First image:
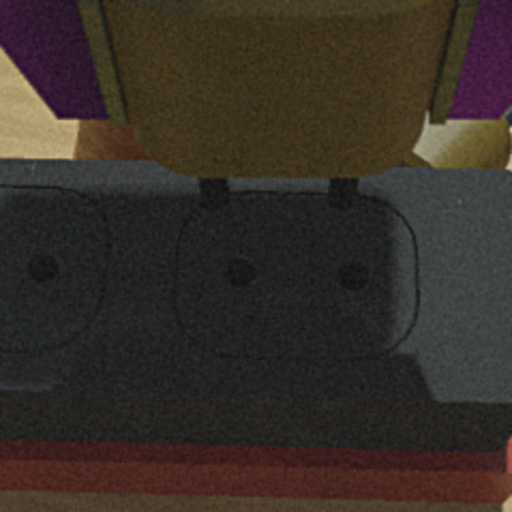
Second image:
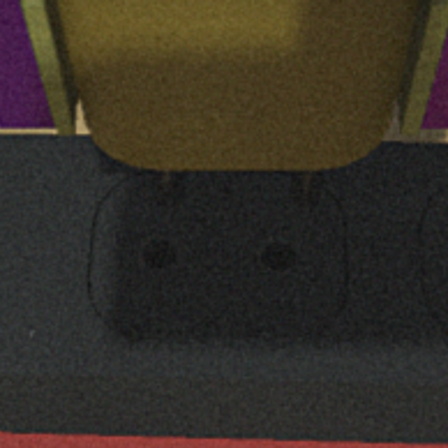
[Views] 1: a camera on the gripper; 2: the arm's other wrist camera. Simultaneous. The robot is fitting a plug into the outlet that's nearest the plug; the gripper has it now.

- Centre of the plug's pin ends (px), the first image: (278, 200)
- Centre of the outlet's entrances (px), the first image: (296, 272)
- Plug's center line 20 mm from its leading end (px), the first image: (278, 86)
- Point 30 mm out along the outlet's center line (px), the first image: (302, 130)
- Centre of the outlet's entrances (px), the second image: (218, 253)
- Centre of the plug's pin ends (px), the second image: (237, 198)
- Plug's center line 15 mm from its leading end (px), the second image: (237, 108)
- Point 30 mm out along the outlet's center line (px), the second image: (212, 91)
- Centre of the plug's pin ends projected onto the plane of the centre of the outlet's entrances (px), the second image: (237, 265)
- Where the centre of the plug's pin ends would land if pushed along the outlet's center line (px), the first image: (278, 261)

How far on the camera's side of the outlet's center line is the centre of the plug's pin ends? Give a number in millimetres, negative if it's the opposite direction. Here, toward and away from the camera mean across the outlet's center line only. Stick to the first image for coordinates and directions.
-2.2

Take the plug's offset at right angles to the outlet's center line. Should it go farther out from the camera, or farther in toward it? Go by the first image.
Farther in toward the camera, 2.2 mm.

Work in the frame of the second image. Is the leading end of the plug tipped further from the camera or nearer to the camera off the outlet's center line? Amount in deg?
0°

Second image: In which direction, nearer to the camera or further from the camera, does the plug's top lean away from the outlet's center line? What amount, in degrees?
0°
